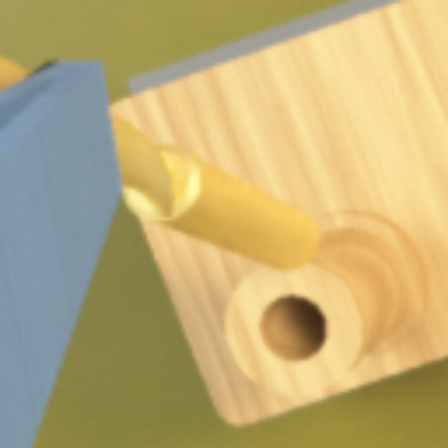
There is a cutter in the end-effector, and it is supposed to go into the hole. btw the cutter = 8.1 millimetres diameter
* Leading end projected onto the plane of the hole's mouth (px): (293, 239)

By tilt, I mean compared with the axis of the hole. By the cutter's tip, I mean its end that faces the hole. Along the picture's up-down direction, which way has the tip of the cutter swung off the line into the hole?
Downward

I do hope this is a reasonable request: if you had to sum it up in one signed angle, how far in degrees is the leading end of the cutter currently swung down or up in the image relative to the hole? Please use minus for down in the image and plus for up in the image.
-19°
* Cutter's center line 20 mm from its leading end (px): (232, 214)
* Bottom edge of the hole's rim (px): (295, 361)

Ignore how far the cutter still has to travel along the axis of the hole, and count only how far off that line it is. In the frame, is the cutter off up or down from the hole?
up

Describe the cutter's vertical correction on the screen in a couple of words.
Move it down
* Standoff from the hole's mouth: 1.2 mm

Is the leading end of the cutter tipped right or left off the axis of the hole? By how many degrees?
Right, 1°
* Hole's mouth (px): (293, 328)
